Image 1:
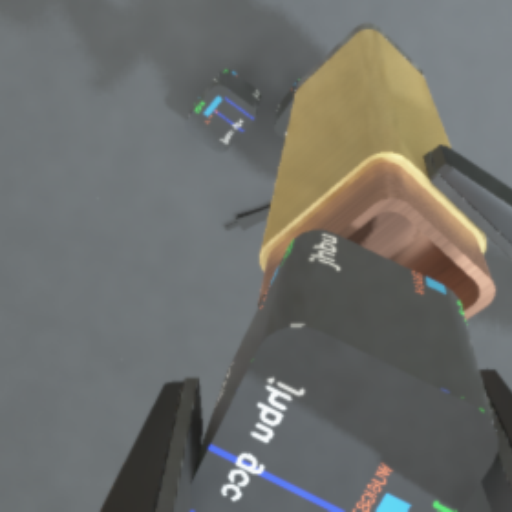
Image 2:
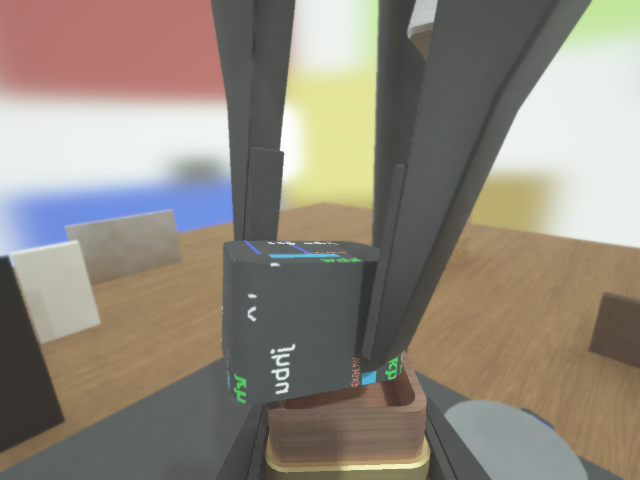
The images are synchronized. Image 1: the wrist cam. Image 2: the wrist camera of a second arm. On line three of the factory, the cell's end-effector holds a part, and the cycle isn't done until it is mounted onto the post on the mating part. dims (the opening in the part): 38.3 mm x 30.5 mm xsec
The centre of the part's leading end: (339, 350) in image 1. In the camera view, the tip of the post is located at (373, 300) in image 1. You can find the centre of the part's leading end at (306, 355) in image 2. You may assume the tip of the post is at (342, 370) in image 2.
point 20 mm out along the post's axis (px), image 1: (379, 391)
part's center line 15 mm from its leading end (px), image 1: (334, 412)
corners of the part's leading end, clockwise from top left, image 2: (219, 337), (348, 324), (411, 376), (232, 410)
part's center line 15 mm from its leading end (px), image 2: (309, 299)
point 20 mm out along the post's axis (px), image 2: (342, 301)
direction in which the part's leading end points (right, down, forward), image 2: [-0.05, 0.99, 0.12]
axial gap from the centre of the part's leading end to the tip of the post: 5 mm
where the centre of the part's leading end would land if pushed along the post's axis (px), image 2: (307, 372)
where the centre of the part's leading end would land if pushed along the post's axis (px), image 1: (339, 328)
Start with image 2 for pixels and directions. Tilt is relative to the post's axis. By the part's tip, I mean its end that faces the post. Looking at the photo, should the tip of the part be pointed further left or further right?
It should be pointed further right.
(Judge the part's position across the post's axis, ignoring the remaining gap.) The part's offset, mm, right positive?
-9 mm
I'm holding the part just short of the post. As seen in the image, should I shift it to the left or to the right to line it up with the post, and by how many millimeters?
To the right, 9 mm
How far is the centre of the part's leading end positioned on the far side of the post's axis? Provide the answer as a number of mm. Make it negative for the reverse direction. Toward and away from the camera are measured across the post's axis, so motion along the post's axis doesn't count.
-1
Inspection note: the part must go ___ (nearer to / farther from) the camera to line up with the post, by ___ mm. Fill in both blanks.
Farther from, 1 mm
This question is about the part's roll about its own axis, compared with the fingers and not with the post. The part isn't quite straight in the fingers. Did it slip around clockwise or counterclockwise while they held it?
It slipped around clockwise, 26 degrees.
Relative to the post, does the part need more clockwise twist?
Yes.
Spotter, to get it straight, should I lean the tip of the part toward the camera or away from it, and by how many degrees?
Away from the camera, 8°
